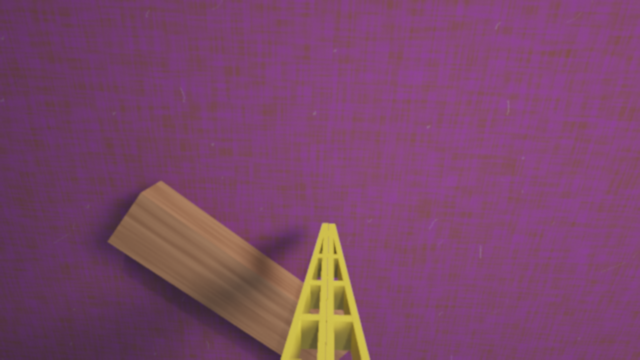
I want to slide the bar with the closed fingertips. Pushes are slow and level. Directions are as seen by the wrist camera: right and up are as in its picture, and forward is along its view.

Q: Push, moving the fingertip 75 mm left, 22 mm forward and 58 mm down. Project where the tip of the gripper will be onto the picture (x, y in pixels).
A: [213, 313]

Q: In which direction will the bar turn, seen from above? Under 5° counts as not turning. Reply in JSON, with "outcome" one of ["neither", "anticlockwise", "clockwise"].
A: {"outcome": "clockwise"}
